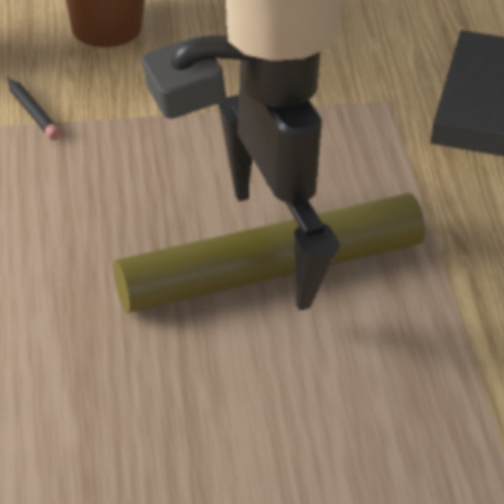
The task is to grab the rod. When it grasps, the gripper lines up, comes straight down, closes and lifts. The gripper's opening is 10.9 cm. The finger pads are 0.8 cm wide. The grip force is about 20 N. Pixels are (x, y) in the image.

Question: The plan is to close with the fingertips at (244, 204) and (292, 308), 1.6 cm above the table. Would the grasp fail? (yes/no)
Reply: no
